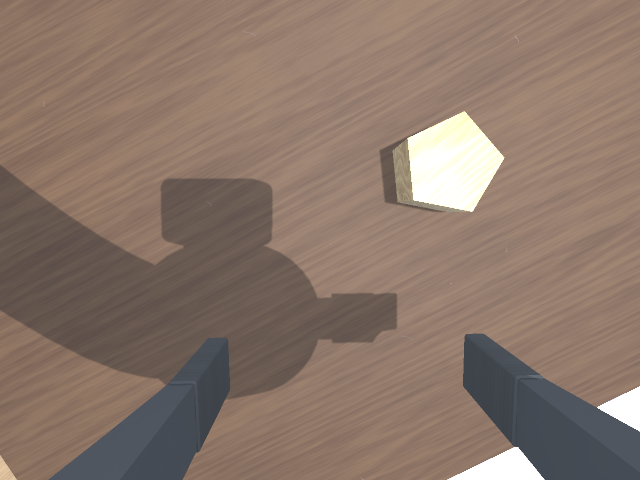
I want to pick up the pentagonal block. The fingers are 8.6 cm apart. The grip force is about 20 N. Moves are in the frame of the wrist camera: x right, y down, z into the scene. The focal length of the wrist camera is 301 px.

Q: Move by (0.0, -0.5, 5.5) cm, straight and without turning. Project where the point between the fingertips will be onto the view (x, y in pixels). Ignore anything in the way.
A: (336, 312)

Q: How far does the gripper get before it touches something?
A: All the way
